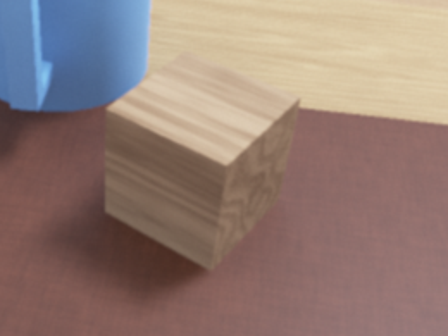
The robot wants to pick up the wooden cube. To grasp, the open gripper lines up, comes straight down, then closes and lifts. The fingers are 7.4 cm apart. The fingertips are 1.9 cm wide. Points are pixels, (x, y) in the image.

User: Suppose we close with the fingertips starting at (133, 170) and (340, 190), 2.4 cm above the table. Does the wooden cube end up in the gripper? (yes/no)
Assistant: no
